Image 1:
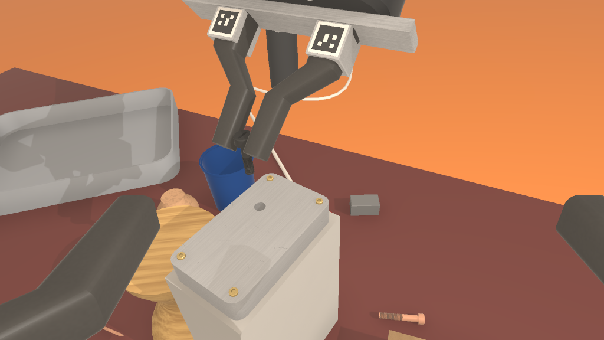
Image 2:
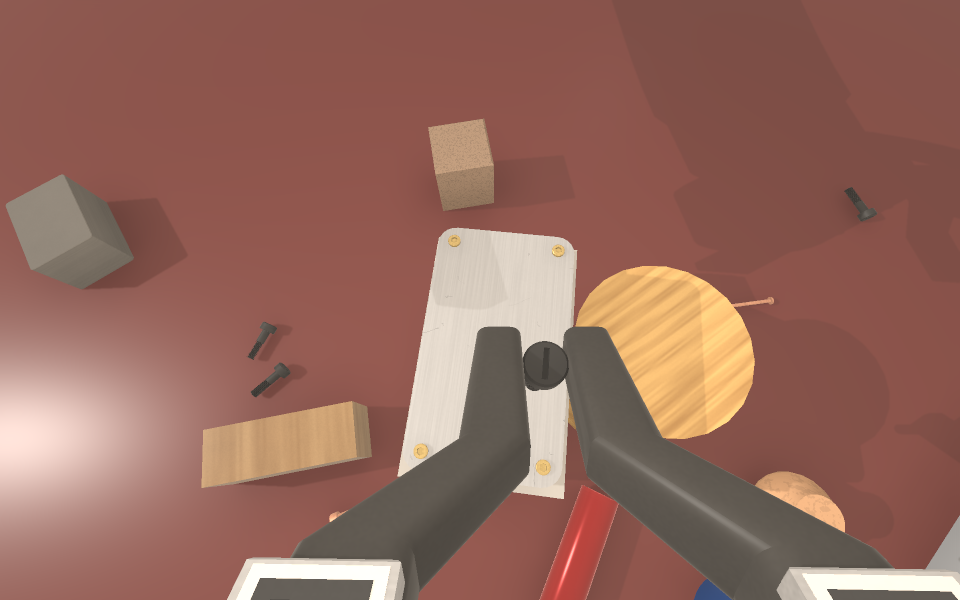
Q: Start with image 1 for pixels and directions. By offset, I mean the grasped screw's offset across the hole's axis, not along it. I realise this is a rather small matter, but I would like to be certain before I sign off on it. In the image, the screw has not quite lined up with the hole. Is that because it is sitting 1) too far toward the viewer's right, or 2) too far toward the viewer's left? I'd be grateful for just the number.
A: 2

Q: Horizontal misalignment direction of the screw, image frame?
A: left

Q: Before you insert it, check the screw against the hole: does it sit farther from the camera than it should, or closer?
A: Farther

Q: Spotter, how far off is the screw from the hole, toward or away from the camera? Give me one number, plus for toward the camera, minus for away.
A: -3.4 mm

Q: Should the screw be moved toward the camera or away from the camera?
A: toward the camera
